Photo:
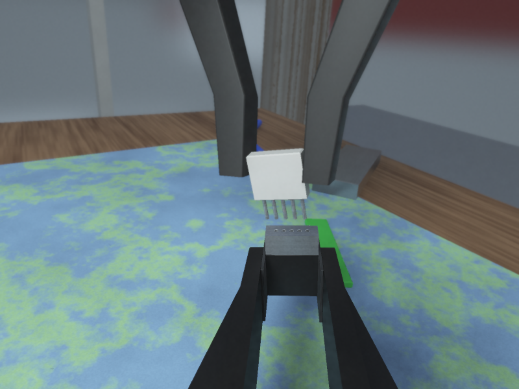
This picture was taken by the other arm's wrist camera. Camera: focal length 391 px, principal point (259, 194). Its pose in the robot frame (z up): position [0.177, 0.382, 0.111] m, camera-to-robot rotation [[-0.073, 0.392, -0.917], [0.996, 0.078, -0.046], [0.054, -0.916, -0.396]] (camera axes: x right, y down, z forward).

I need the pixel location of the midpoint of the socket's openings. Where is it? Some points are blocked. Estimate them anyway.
(291, 230)
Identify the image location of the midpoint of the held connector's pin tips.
(285, 218)
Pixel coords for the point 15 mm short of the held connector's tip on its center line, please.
(276, 164)
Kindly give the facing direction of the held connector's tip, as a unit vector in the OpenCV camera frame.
[0.18, 0.91, 0.38]
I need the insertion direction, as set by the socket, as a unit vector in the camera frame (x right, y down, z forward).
[0.04, 0.91, 0.41]
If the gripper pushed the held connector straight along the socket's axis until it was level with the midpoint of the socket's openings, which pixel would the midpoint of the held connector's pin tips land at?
(286, 270)
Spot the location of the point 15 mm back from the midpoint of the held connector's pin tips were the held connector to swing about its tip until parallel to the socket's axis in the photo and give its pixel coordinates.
(285, 163)
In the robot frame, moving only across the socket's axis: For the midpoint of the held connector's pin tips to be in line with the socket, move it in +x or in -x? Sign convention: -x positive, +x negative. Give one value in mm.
22.5
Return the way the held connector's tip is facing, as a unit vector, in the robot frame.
[-0.01, 0.23, -0.97]
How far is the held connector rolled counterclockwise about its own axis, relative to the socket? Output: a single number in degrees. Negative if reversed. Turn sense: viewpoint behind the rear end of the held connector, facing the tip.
-15
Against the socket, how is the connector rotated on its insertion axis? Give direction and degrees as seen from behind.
Clockwise 15°
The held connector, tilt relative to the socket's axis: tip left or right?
Right
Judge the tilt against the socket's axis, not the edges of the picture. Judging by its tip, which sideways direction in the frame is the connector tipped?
Right
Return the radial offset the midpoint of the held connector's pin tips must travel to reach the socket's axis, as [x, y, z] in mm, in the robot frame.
[-22.5, 1.5, 0.5]
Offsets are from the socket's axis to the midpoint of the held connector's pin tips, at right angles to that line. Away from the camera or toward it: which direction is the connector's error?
Toward the camera.
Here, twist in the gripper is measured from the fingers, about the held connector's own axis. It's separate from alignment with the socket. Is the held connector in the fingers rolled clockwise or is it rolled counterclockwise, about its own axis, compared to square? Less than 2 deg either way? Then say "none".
none
